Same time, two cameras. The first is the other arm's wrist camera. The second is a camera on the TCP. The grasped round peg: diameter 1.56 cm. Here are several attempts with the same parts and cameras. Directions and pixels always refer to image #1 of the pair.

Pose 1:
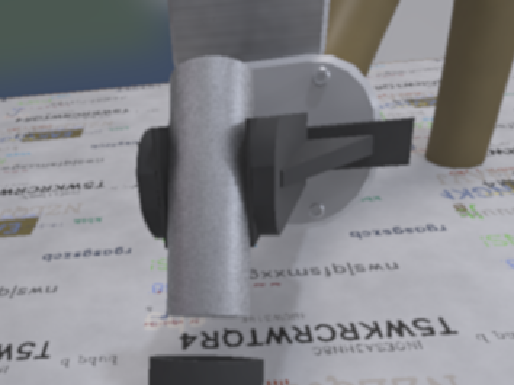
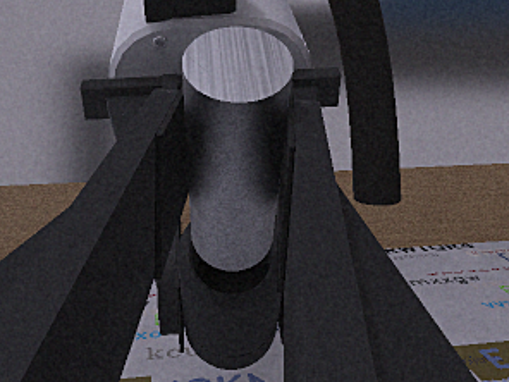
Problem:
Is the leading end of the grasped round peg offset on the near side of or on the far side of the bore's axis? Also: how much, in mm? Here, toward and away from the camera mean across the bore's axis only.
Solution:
Far side, 0.1 mm
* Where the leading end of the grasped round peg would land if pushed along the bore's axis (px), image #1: (206, 358)

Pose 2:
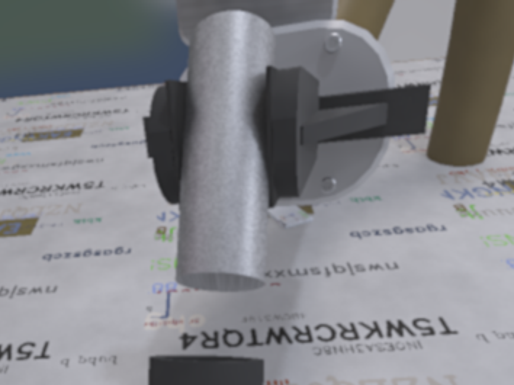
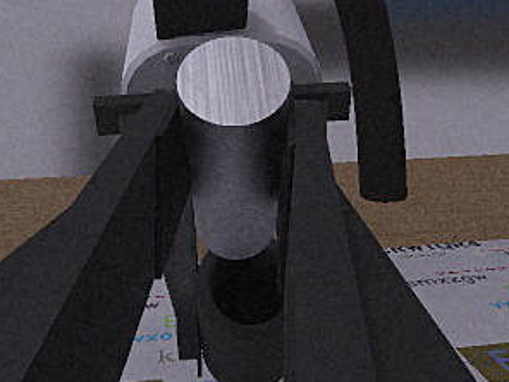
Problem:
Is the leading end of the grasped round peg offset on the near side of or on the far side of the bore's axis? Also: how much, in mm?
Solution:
Near side, 6.2 mm
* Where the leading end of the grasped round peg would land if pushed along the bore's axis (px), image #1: (217, 360)

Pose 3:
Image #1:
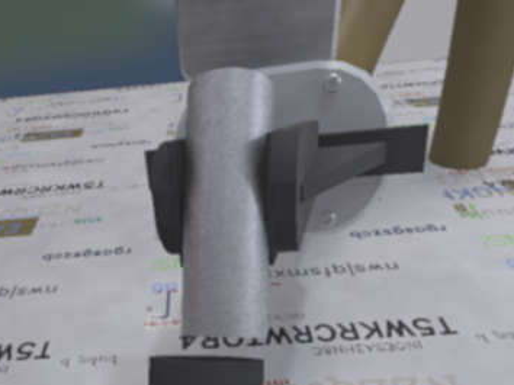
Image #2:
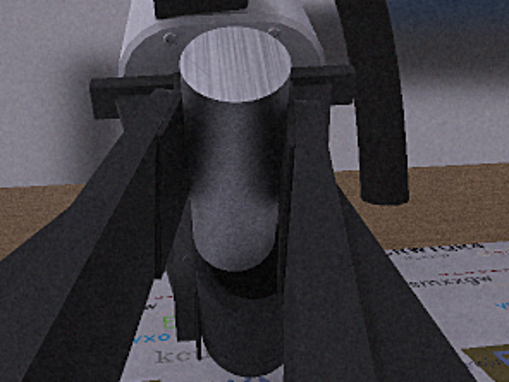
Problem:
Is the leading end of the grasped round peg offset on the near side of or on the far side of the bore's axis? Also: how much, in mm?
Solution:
Near side, 2.9 mm
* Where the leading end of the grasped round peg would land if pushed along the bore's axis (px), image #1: (222, 359)

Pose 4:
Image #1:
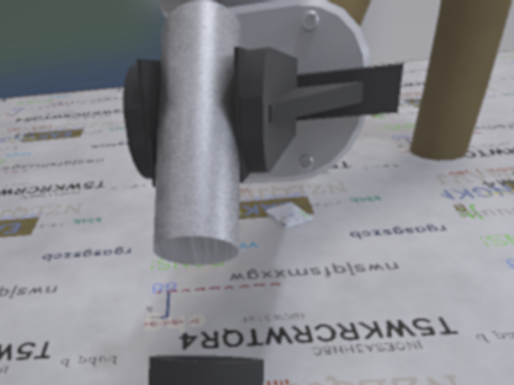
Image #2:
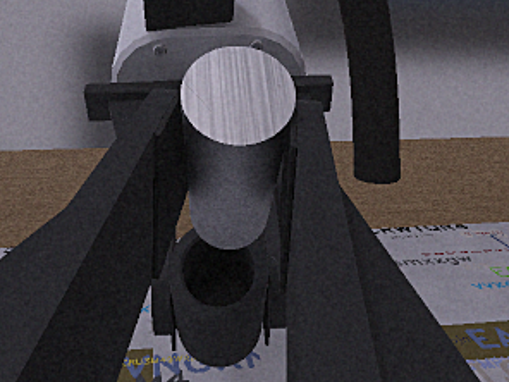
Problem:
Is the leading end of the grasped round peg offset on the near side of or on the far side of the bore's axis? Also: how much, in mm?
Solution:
Near side, 2.6 mm
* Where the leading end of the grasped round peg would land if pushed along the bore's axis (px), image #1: (192, 358)

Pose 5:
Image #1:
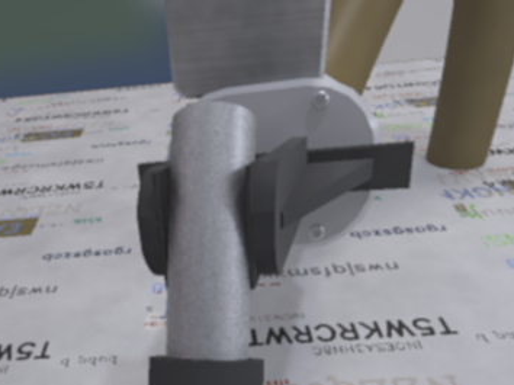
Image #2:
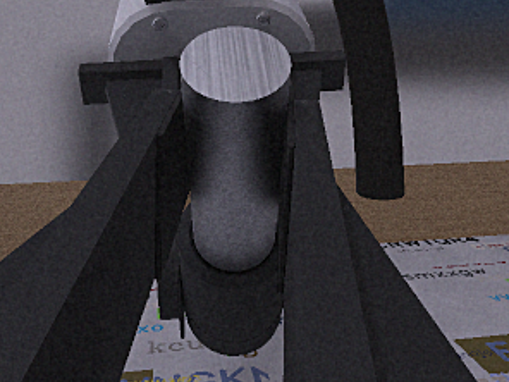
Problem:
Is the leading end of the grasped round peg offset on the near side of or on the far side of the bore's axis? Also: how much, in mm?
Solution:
0.0 mm
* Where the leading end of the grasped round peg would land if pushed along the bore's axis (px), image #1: (206, 358)

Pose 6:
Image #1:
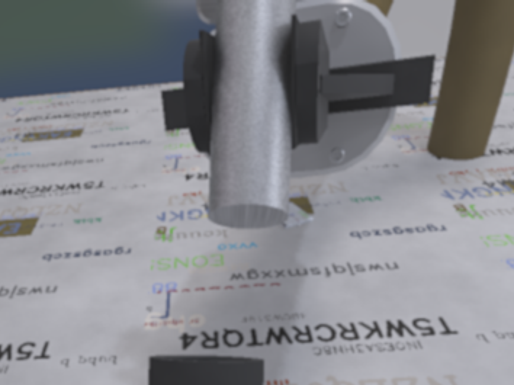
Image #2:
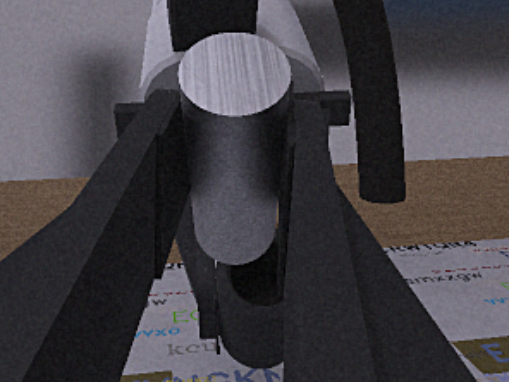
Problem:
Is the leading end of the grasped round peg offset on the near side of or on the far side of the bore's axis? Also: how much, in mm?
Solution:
Far side, 4.1 mm
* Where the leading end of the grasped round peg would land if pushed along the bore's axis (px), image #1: (243, 358)
